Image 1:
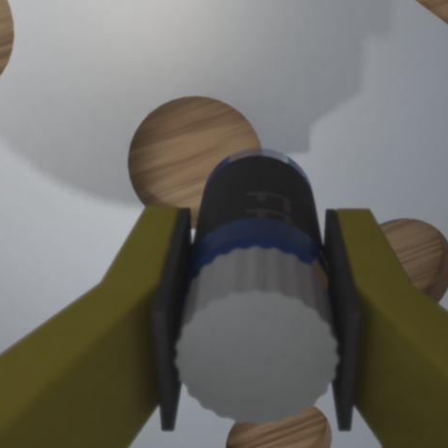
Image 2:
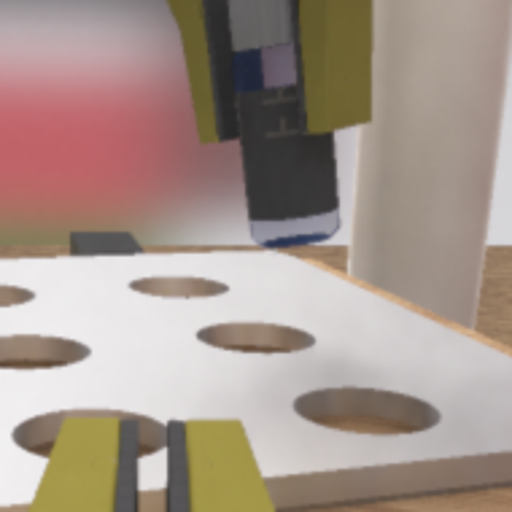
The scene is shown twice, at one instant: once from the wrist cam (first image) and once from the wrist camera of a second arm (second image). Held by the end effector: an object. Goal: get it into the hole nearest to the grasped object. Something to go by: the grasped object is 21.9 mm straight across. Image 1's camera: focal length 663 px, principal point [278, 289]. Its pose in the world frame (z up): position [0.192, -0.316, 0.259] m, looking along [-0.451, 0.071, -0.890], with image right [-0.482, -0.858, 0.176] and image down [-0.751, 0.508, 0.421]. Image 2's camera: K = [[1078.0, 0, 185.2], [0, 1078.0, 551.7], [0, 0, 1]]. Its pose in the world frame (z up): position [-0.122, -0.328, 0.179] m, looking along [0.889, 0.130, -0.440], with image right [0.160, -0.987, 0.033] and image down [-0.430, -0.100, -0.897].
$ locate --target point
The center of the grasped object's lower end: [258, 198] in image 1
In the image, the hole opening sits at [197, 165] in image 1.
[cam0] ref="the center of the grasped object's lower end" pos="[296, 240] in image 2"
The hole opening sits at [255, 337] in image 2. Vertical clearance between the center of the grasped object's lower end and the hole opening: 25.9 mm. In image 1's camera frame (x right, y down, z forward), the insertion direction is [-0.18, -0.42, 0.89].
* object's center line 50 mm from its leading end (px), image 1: [257, 337]
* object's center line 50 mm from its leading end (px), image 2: [275, 13]
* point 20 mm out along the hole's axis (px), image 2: [260, 258]
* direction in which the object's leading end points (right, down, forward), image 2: [0.13, 0.91, 0.40]
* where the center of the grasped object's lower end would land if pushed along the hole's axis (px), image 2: [288, 345]
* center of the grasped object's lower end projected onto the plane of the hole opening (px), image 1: [241, 165]
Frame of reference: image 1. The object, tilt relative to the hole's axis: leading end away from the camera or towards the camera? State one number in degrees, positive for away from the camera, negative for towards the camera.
-1
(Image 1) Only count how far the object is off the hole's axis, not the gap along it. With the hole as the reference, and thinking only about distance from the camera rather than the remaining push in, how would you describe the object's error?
Further from the camera than the target
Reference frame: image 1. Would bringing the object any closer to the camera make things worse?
No
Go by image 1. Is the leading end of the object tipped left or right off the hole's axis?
right
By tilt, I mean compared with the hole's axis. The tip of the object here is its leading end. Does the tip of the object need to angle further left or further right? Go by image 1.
Further left
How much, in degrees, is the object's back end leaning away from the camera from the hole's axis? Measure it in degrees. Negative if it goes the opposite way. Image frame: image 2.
1
